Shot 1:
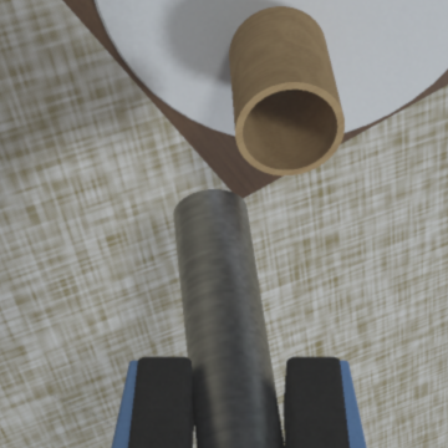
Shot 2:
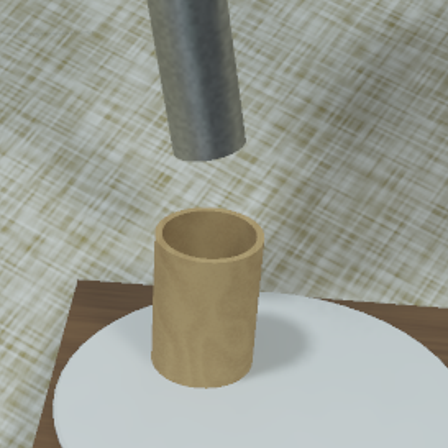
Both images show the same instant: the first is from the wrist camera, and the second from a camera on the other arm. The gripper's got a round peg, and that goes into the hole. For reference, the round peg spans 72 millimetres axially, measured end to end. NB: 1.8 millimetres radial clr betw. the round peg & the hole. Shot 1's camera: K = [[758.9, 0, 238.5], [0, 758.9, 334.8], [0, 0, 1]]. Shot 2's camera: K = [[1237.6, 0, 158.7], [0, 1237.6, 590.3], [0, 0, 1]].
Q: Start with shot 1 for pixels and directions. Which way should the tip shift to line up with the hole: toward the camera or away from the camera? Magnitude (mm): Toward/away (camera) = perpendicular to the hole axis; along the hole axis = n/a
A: Toward, 11 mm
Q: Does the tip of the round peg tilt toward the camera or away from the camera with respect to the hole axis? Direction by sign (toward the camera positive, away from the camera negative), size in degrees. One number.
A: 12
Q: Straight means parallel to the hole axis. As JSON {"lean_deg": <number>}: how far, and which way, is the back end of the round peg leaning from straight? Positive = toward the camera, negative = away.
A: {"lean_deg": -12}
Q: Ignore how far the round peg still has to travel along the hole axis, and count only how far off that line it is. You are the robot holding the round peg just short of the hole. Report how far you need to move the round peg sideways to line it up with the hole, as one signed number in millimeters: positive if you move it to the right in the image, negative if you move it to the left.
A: +17 mm
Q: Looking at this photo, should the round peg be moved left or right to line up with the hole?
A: It should be moved right.
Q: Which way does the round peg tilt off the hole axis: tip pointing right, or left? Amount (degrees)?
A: Left, 3 degrees
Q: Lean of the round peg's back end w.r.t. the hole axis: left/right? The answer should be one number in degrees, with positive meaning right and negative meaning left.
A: 3
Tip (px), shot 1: [210, 213]
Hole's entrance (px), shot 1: [290, 131]
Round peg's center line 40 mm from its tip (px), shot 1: [234, 398]
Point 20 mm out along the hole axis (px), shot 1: [300, 199]
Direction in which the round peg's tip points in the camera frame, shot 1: [-0.12, -0.87, 0.47]
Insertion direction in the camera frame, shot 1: [-0.05, -0.76, 0.64]
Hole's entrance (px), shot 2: [209, 234]
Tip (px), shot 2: [209, 146]
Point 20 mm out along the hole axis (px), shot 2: [216, 133]
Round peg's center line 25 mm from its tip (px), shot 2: [189, 14]
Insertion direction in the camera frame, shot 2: [-0.03, 0.70, 0.71]
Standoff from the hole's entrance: 8 mm
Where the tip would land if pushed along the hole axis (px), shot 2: [207, 183]
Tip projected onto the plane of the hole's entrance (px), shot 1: [209, 187]
